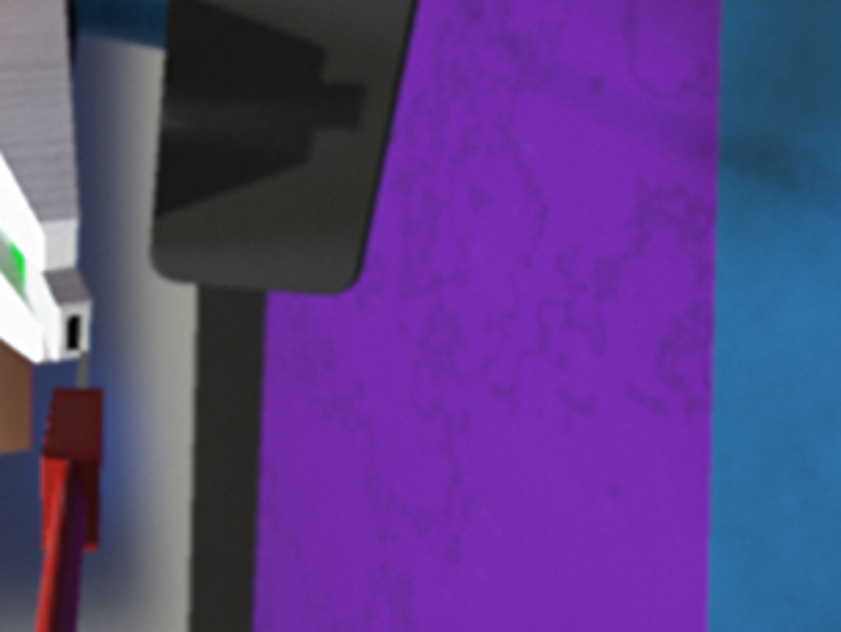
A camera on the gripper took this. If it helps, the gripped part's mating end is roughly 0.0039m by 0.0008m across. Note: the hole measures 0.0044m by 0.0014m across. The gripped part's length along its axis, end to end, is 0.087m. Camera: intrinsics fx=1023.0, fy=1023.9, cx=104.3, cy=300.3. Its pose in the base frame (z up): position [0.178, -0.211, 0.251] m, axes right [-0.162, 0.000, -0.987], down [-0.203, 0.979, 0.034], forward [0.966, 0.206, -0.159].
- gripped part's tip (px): (84, 367)
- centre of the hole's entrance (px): (73, 332)
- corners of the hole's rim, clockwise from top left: (67, 316), (80, 315), (79, 349), (67, 350)
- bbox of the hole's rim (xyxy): [67, 315, 80, 350]
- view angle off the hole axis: 38 degrees
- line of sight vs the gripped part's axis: 24 degrees
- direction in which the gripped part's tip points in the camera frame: [0.02, -0.34, 0.94]
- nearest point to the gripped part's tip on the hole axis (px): (91, 372)
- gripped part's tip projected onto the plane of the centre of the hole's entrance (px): (67, 328)

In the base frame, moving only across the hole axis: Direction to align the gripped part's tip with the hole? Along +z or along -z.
-z

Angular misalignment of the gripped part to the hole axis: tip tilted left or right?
right

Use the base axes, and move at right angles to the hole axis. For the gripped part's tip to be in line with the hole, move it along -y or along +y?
+y

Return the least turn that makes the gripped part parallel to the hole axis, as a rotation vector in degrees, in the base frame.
[-5, -17, -13]

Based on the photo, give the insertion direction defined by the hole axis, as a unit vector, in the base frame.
[0.92, -0.36, 0.12]

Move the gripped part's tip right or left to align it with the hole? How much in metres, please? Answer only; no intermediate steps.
right, 0.0004 m

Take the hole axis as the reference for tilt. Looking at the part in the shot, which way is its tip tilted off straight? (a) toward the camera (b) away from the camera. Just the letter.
b

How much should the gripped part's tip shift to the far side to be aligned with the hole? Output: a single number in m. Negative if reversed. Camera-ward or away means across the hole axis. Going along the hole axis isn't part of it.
0.0010
